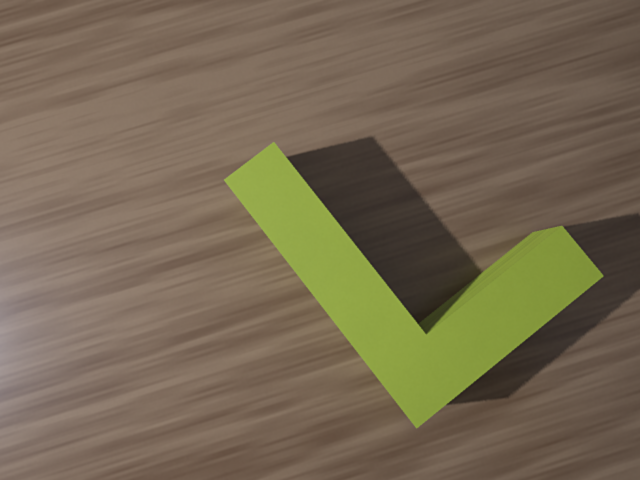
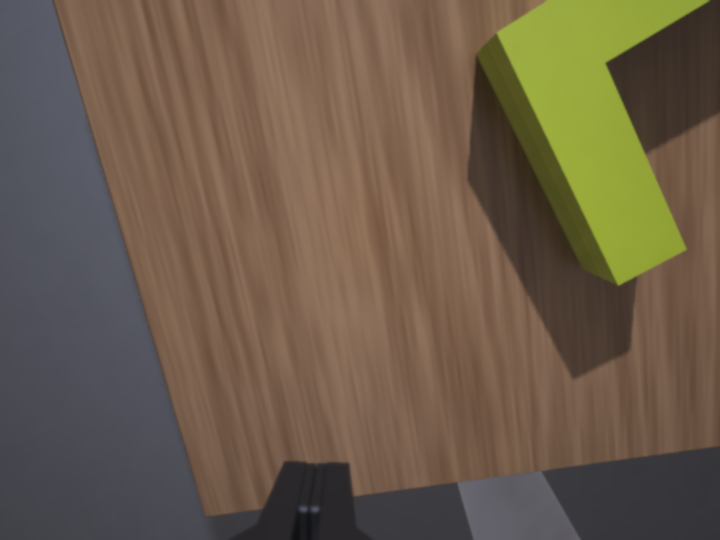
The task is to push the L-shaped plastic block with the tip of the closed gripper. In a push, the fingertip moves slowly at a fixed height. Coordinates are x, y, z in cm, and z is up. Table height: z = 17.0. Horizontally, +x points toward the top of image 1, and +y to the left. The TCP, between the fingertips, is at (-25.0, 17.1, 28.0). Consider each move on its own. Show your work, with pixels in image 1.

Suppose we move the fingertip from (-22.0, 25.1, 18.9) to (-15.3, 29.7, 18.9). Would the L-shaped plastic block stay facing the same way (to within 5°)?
Center of mass: (399, 289)
Path: (511, 447) to (406, 298)
The line of the push goes through the center of mass.
That leaves almost no lever to turn it.
Answer: Yes.

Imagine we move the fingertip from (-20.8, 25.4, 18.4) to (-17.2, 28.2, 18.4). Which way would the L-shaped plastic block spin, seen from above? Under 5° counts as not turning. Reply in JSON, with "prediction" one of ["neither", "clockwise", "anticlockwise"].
Center of mass: (399, 289)
Path: (499, 417) to (437, 338)
Looking along the push, its line passes 0.1 cm left of the center of mass.
That leaves almost no lever to turn it.
Answer: {"prediction": "neither"}

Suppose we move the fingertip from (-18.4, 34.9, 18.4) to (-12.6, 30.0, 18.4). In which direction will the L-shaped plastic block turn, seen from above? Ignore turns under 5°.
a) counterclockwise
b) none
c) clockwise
Center of mass: (399, 289)
Path: (294, 364) to (397, 241)
Looking along the push, its line passes 1.5 cm left of the center of mass.
Pushing on the left turns it clockwise.
Answer: c
